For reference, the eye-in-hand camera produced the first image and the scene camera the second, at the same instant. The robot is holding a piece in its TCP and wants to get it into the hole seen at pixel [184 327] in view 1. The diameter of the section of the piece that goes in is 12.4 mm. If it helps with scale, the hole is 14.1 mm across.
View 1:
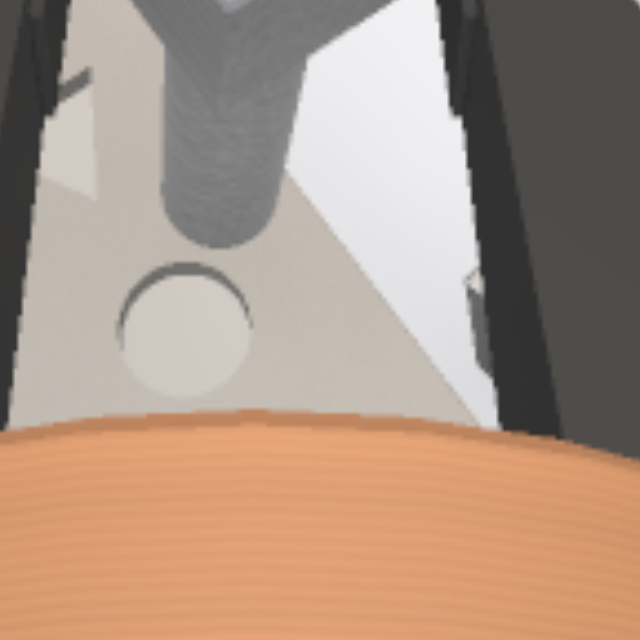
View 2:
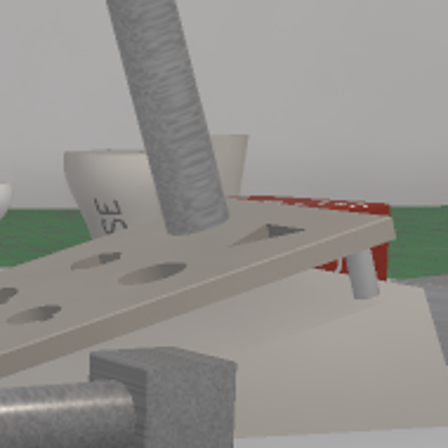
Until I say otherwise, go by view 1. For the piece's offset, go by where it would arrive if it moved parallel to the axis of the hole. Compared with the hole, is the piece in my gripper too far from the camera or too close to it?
It's too far from the camera.
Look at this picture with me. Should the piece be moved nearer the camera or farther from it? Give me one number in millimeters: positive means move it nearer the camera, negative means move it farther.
+11.4 mm
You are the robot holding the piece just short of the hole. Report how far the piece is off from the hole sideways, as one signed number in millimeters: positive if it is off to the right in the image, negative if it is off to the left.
+5.0 mm
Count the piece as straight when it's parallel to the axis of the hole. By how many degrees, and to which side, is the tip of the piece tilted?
3° to the left
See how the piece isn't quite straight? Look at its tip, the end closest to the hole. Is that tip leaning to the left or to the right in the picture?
Left
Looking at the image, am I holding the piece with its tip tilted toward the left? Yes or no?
Yes
